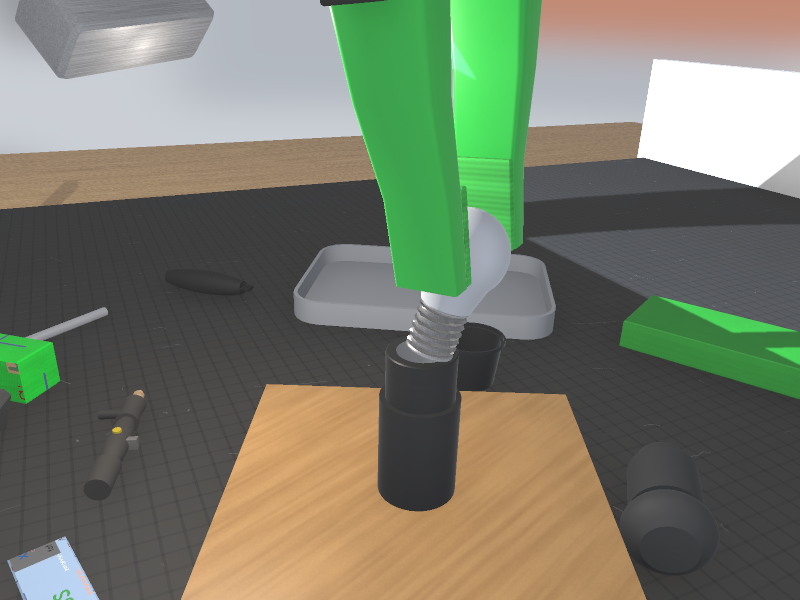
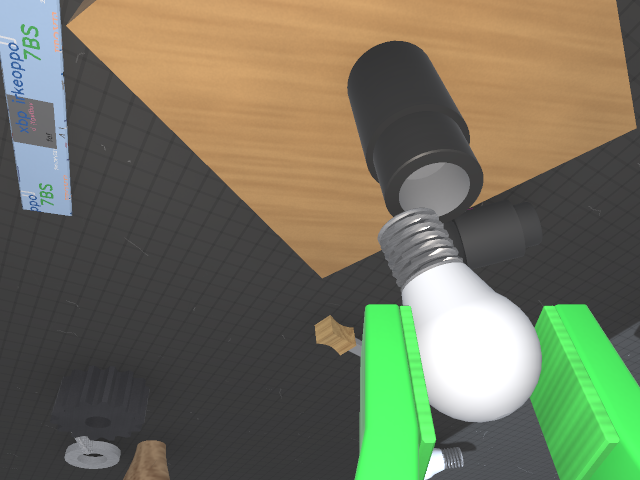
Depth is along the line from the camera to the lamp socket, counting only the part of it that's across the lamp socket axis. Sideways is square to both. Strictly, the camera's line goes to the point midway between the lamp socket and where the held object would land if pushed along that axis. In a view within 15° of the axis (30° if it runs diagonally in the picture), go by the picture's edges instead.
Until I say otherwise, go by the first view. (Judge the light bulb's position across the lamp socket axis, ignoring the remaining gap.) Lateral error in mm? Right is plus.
2 mm

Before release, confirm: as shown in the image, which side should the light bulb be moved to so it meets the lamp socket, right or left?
Left

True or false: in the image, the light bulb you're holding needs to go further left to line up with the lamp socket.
True

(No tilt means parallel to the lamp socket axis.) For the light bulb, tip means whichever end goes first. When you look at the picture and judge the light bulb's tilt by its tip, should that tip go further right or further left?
The tip should go further right.

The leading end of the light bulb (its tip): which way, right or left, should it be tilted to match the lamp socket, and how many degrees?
Right, 16°

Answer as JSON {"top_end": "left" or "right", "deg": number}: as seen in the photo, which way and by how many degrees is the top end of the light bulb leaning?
{"top_end": "right", "deg": 16}

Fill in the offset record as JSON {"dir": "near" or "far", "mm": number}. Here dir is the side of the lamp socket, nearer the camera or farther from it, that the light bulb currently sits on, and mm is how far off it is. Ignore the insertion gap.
{"dir": "near", "mm": 10}

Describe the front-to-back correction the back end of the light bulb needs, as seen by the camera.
Leaning toward the camera

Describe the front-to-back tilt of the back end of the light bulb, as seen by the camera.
Leaning away from the camera

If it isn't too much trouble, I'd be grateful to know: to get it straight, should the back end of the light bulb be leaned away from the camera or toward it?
Toward
